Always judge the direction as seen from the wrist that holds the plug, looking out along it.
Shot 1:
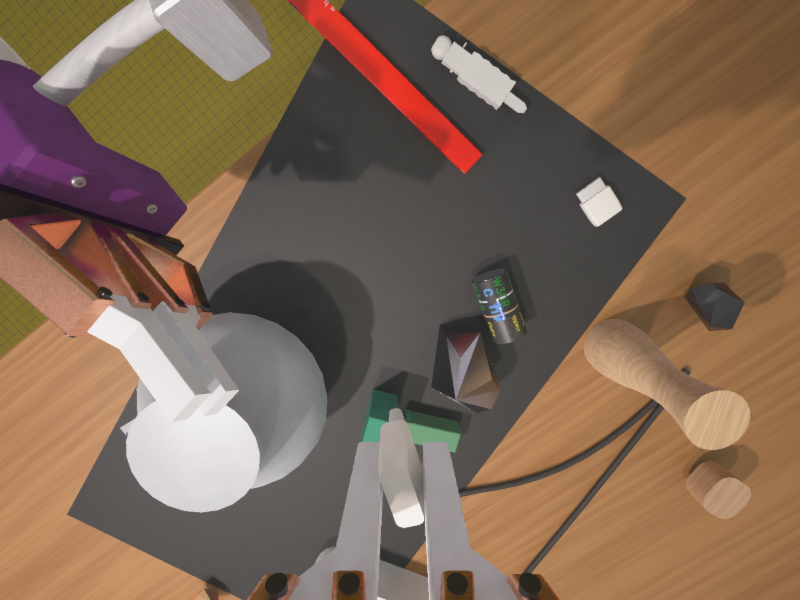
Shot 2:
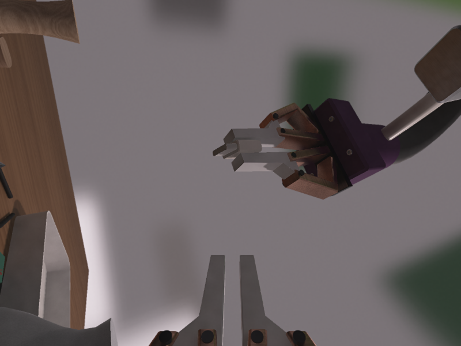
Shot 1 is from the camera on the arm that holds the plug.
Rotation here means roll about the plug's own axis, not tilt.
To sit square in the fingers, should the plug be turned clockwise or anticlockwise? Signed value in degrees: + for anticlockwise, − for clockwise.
-15
